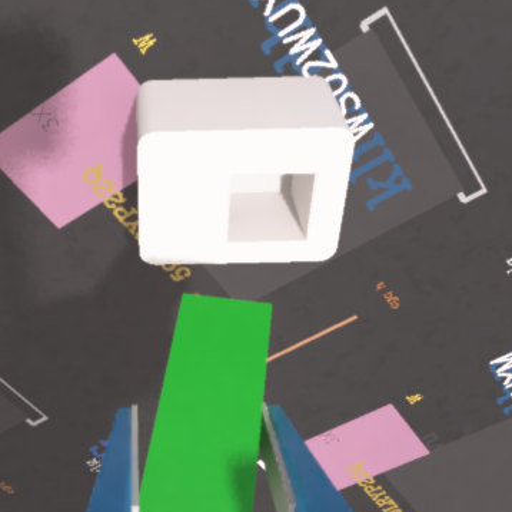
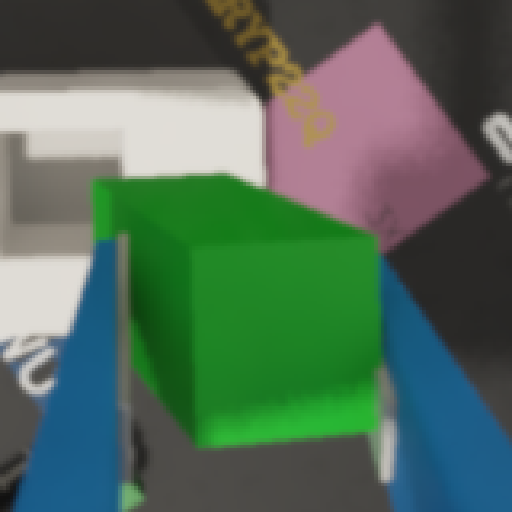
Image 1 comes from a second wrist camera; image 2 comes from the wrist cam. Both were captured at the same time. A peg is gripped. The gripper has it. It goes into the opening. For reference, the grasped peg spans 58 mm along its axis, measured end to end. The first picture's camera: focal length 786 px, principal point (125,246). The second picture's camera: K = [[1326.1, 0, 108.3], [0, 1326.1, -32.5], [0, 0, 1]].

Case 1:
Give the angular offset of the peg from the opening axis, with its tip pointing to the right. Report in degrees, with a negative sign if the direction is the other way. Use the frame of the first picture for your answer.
+12

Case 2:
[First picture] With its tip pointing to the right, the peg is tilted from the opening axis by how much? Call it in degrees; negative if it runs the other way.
+12

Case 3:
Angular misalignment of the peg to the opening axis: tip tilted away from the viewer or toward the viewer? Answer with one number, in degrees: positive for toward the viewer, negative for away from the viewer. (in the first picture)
+1

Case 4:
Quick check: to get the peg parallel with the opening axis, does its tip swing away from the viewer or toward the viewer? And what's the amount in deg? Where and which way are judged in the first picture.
Away, 1°

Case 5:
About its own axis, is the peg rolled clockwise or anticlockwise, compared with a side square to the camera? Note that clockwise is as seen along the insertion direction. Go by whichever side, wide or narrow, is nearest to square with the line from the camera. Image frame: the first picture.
Anticlockwise

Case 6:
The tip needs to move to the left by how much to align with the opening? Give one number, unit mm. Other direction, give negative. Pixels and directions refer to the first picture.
-18

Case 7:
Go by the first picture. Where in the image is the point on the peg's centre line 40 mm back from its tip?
(203,471)

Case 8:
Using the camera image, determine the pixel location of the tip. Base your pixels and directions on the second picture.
(161,244)

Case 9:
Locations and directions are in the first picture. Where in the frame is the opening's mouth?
(270,210)

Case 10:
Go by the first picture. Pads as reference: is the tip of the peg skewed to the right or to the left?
Right

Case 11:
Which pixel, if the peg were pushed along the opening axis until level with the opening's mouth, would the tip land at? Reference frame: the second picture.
(155,183)

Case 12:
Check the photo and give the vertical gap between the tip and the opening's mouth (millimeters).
47 mm

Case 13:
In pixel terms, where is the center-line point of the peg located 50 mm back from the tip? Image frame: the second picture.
(265,322)

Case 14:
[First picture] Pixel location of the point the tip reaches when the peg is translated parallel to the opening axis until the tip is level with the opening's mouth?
(208,216)

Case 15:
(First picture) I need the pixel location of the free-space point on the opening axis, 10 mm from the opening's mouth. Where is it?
(275,230)

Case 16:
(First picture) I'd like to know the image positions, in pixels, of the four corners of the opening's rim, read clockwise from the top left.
(231,176), (315,174), (306,242), (227,244)

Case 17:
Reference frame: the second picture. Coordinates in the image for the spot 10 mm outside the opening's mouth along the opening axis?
(56,205)

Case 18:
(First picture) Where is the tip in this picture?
(225,329)

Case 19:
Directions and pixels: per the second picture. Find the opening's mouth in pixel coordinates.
(59,193)

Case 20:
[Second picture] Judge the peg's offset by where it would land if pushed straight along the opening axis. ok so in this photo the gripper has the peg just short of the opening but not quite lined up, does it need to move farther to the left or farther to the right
farther to the left

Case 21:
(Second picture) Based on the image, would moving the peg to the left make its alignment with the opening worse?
No
